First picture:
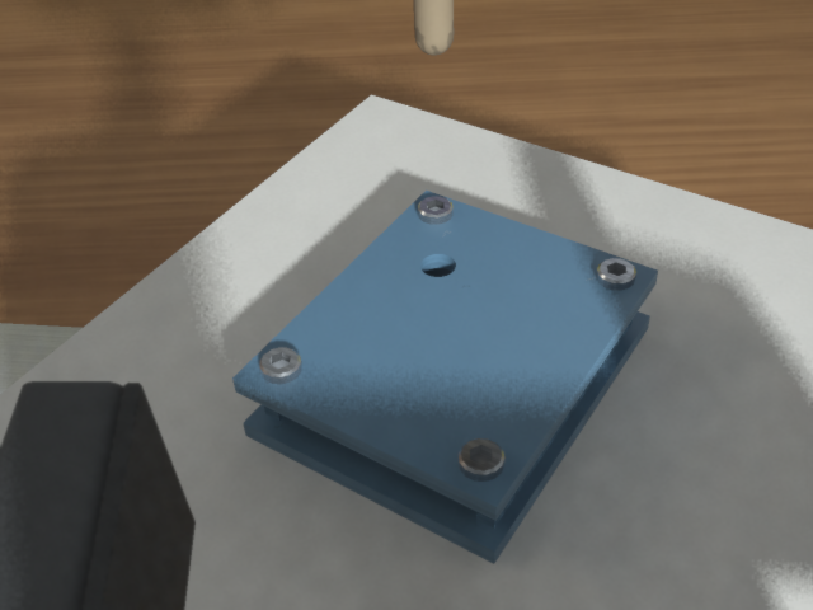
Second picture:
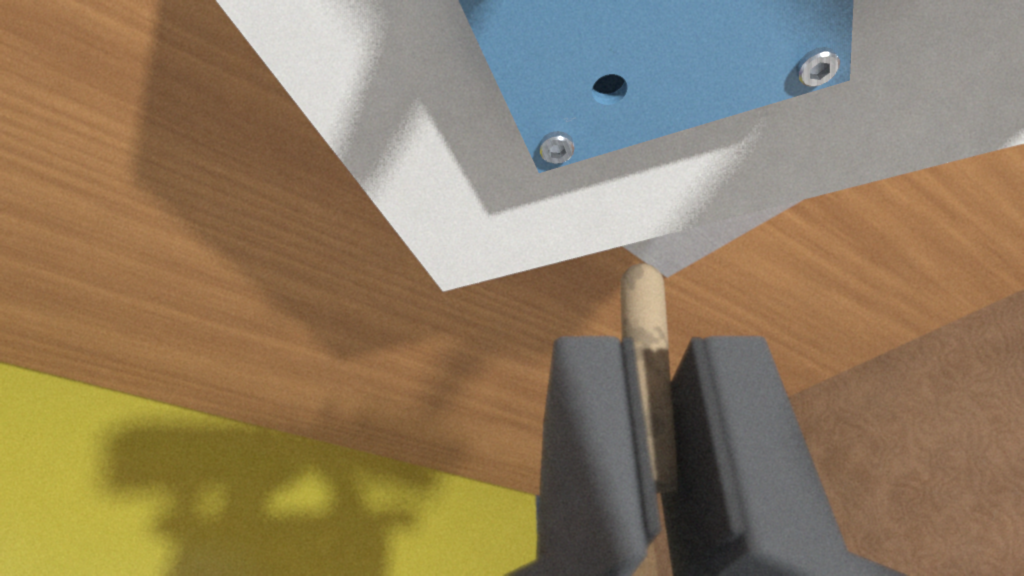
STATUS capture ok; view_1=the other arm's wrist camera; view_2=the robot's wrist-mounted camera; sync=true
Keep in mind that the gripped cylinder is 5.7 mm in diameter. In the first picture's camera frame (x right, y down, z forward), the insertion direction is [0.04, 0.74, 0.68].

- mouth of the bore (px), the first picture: [438, 265]
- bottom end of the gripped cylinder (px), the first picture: [434, 53]
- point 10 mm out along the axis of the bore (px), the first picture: [437, 220]
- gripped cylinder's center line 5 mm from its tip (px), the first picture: [433, 20]
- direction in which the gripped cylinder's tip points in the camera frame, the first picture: [0.04, 0.82, 0.57]
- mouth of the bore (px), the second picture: [609, 89]
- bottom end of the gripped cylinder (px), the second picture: [641, 267]
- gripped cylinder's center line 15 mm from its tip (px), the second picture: [645, 368]
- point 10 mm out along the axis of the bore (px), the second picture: [616, 125]
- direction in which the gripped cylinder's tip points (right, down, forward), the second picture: [0.07, -0.85, 0.52]
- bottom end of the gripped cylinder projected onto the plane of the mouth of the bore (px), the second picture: [608, 89]
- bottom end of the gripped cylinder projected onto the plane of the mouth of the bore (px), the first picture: [439, 265]
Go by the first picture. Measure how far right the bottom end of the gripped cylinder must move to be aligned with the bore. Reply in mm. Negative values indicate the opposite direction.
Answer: 0
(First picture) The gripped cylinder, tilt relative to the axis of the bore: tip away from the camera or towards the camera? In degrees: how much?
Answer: 8 degrees towards
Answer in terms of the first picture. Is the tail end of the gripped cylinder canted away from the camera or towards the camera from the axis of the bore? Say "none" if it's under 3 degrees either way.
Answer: away
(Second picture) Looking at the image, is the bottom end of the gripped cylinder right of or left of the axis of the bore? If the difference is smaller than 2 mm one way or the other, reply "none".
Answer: none
